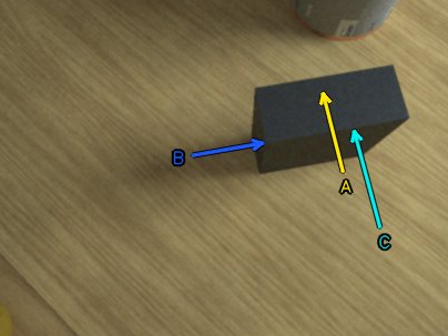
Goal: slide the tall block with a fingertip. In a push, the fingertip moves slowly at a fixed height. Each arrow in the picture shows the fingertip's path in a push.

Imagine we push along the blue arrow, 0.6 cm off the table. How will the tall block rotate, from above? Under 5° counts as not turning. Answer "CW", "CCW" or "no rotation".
no rotation
